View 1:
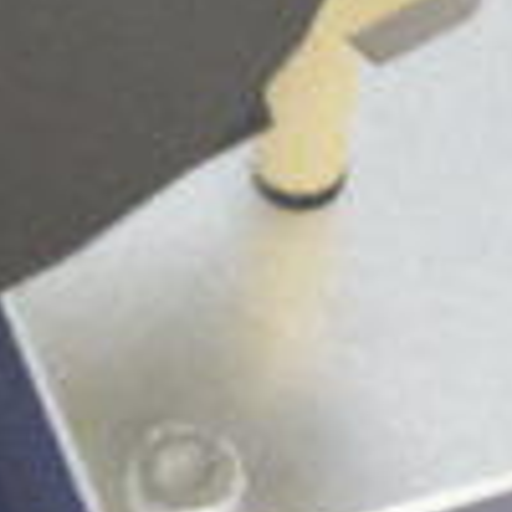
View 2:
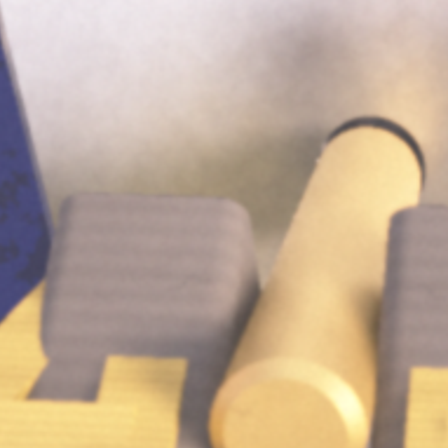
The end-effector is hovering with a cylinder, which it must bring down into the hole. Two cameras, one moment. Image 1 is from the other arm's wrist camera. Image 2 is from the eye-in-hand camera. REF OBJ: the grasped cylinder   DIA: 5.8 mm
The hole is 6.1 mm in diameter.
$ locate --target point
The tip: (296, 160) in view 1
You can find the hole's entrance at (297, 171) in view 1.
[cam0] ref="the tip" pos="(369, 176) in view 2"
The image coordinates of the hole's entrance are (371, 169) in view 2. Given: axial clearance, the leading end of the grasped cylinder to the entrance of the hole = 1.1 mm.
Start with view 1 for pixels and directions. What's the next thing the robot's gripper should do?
It's lined up and straight, so push it straight in.
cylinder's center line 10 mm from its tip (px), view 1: (310, 58)
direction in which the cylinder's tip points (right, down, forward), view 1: [-0.01, 0.72, 0.70]
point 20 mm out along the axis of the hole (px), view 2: (337, 281)
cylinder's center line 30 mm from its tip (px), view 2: (307, 369)
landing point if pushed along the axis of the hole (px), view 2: (370, 171)
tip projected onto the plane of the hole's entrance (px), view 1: (295, 170)
